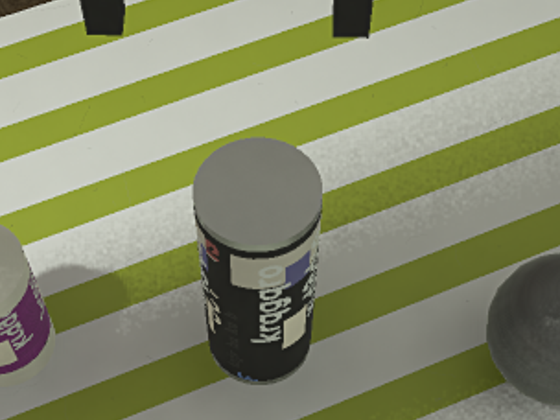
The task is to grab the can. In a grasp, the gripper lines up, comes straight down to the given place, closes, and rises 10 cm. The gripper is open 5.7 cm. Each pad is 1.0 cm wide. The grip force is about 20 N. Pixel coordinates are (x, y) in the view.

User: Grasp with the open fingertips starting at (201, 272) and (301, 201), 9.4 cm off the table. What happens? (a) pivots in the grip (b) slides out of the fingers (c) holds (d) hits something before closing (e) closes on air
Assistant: c
